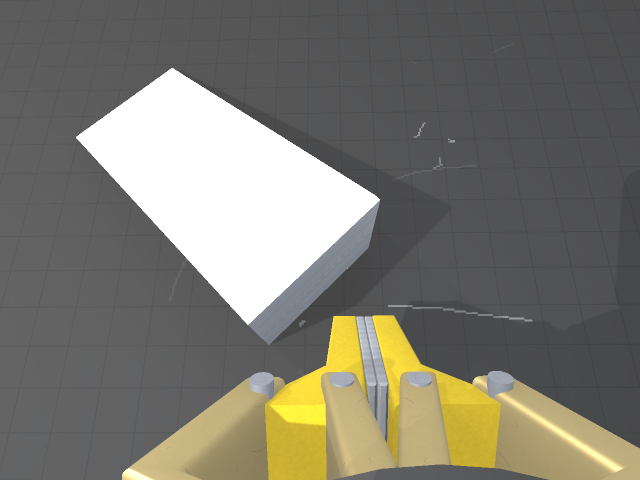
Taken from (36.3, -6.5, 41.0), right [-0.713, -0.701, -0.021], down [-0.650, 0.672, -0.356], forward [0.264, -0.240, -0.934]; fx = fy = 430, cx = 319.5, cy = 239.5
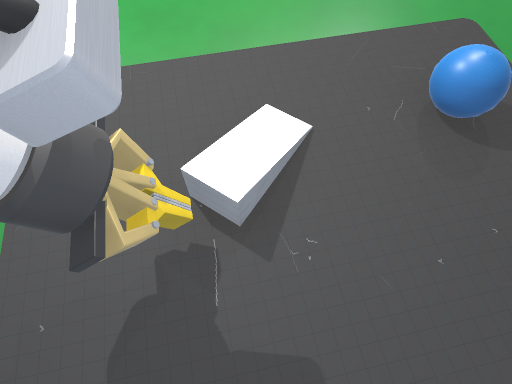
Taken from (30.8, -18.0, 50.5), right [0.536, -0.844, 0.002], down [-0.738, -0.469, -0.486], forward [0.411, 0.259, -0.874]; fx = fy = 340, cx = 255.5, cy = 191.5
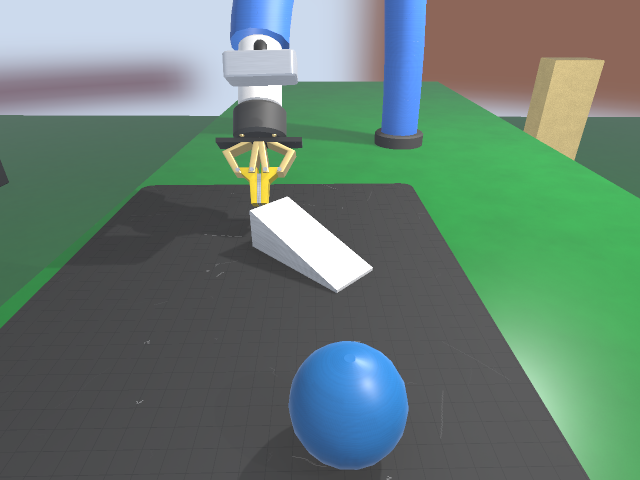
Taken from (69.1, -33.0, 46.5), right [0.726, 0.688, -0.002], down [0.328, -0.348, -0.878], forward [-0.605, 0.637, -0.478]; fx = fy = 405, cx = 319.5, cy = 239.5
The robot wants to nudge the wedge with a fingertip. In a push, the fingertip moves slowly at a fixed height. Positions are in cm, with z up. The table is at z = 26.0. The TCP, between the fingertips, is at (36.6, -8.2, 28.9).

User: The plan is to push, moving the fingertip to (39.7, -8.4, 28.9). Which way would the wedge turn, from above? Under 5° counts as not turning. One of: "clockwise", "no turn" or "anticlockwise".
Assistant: no turn

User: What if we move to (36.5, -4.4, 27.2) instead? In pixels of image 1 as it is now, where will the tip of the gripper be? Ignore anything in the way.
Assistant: (272, 454)

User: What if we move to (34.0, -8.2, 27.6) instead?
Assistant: (427, 417)

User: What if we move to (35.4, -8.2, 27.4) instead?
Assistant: (388, 383)

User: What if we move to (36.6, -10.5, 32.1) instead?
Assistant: (444, 253)
